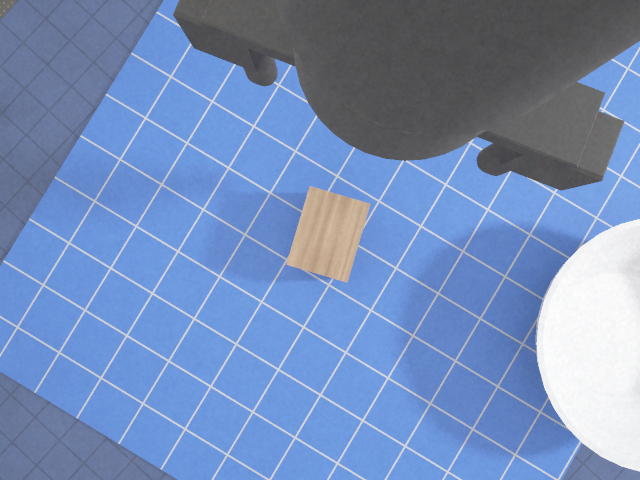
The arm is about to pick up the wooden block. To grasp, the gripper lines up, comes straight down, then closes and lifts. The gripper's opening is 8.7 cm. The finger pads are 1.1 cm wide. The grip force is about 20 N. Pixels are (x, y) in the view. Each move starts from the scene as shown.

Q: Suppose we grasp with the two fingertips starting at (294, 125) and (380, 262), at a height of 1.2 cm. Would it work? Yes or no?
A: No

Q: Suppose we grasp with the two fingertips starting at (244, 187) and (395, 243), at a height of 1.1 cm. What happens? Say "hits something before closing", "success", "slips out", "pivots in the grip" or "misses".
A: success

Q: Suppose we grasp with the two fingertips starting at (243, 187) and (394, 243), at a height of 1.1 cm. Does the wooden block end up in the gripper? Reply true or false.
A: true

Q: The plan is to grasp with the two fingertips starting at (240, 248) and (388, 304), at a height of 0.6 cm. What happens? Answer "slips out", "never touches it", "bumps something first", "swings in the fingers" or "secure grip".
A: slips out

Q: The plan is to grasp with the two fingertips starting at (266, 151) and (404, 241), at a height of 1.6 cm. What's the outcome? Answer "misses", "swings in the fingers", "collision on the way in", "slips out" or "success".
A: slips out

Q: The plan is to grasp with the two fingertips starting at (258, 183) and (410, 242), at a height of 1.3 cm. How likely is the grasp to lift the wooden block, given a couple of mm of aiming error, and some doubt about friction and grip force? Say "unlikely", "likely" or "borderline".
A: likely

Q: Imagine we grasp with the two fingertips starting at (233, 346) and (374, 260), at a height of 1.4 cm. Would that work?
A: No

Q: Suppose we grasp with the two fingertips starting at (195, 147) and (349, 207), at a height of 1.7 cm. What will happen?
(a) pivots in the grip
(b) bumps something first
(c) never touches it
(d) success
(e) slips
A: b

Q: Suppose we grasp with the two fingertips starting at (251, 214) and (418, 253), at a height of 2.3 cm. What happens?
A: It's held firmly, and lifts cleanly.

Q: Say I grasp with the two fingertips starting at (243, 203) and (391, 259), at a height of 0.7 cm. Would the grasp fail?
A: No
